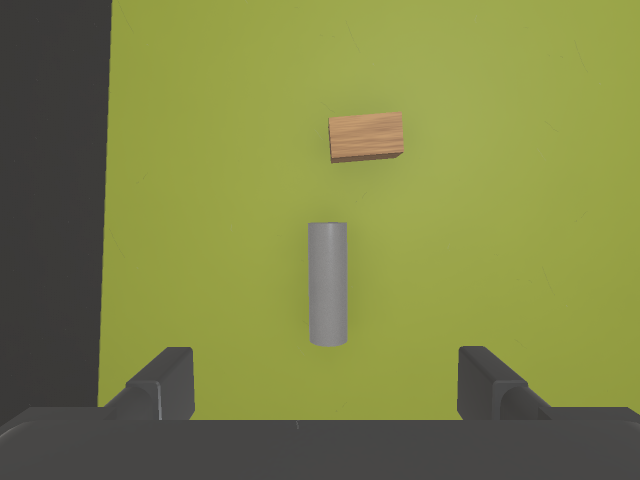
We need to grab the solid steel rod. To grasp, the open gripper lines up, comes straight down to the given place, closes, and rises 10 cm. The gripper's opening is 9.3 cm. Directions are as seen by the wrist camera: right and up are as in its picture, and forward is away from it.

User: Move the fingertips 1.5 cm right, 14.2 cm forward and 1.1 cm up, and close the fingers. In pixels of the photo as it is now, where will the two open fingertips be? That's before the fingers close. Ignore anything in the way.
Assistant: [280, 291] and [402, 290]

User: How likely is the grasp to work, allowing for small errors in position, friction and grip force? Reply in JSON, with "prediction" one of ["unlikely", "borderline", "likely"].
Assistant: {"prediction": "likely"}
